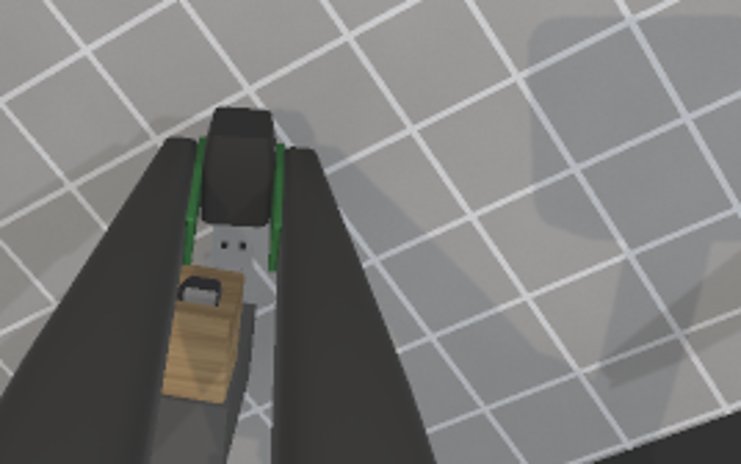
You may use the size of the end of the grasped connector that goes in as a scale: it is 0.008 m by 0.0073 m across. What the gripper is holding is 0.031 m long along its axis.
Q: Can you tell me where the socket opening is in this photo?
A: (200, 290)
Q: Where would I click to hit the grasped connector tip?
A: (232, 256)
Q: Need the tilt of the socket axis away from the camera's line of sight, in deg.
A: 50°
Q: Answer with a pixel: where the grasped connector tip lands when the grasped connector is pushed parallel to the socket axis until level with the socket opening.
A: (229, 293)
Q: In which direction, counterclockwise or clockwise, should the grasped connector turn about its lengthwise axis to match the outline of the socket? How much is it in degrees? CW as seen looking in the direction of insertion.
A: clockwise, 8°
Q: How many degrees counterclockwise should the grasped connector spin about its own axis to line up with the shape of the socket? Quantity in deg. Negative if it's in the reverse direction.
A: -8
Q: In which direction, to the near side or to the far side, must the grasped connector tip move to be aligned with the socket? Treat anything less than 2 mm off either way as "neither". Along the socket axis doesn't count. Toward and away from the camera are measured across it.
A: neither
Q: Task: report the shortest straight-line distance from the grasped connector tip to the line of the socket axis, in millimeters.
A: 5.9 mm
